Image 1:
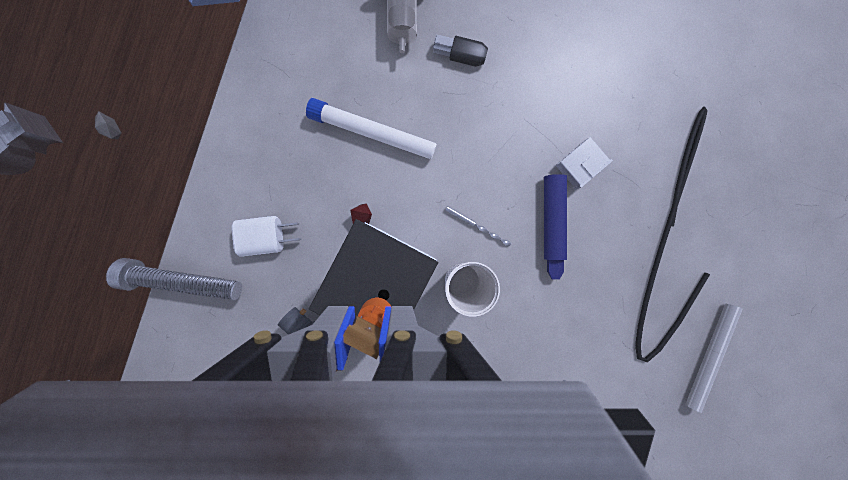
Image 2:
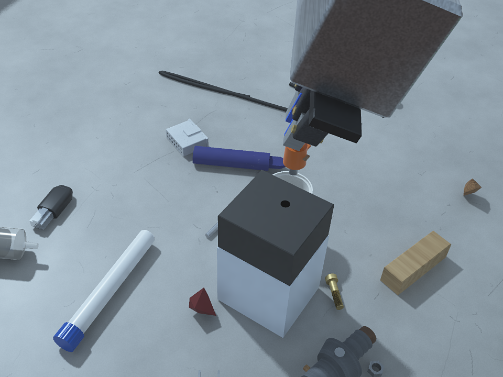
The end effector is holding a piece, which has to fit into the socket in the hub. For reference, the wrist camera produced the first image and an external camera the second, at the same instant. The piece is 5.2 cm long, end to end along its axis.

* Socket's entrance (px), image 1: (383, 295)
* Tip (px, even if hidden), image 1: (378, 310)
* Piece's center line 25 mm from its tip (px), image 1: (372, 322)
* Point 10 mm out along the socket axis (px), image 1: (381, 297)
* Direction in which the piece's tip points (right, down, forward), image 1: [-0.02, 0.02, 1.00]
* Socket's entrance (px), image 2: (285, 203)
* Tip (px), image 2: (293, 172)
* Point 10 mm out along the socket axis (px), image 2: (286, 193)
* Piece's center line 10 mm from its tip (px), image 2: (294, 160)
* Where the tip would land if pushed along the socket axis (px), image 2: (289, 203)
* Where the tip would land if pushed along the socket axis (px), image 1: (384, 300)
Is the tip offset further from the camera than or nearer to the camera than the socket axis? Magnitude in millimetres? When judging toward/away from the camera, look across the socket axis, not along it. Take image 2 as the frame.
Further, 0.7 mm
